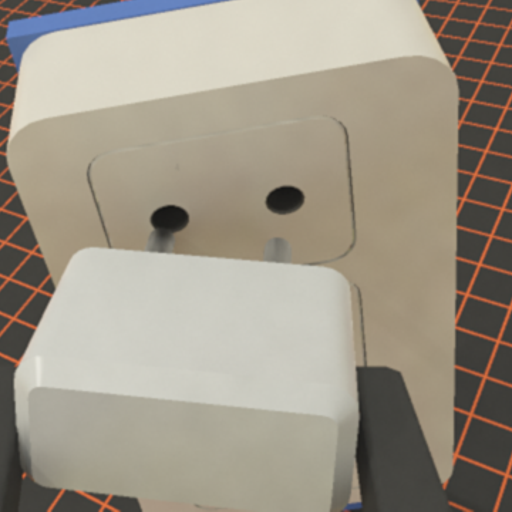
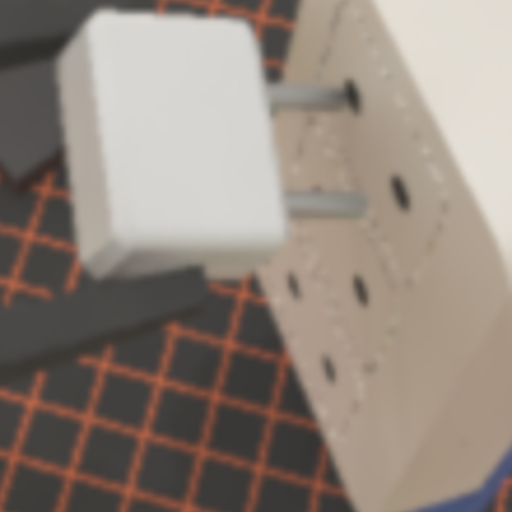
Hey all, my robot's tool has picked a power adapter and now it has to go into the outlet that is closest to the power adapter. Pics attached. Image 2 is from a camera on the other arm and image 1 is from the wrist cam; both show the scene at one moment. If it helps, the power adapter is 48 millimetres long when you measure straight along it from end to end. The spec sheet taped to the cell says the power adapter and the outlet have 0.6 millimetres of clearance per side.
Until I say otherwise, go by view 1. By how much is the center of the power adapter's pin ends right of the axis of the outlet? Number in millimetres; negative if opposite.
-1.9

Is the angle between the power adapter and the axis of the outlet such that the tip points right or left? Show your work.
Tip at [219, 242]
30 mm back along its center line: [198, 355]
If it were straight, that would be at [239, 402]
The difference has a component of 34.2 px left
At about 7.43 px/mm, that's 34.2 / 7.43 = 4.6 mm
Its back end leans asin(4.6 / 30) = 9° that way, so its tip points right
Final answer: right

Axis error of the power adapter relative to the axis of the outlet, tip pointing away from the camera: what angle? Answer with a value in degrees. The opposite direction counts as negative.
+18

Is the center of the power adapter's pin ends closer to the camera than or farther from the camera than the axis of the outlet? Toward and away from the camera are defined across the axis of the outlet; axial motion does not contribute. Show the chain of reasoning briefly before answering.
View 1: tip at [219, 242], outlet at [227, 209]
View 2: tip at [352, 151], outlet at [376, 144]
Let g be the gap along the axis, d the offset away from view 1's camera, and s the offset to the right in view 1
s ≈ -1.9 mm
In view 1 it looks 5.2 mm out along the axis: 0.7 g + 0.71 d + 0.01 s = 5.2
In view 2 it looks 4.1 mm out along the axis: 0.94 g + 0.32 d - 0.13 s = 4.1
Solving: g = 2.4 mm, d = 5.0 mm
Final answer: farther

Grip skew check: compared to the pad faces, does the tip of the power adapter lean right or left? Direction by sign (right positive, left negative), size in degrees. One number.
+7

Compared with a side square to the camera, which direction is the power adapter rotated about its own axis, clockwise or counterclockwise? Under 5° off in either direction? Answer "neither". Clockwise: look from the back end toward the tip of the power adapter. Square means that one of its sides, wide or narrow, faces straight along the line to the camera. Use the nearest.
counterclockwise

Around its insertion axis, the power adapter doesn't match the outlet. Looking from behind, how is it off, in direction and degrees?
Clockwise by 10°
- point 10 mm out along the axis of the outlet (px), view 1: [233, 255]
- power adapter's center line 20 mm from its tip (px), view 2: [244, 148]
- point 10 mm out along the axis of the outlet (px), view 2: [319, 159]
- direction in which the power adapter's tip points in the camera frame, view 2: [0.93, 0.05, 0.36]
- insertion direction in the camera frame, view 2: [0.95, -0.24, 0.19]
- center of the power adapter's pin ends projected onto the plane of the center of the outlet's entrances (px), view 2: [366, 147]
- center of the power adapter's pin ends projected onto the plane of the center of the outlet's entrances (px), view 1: [218, 231]
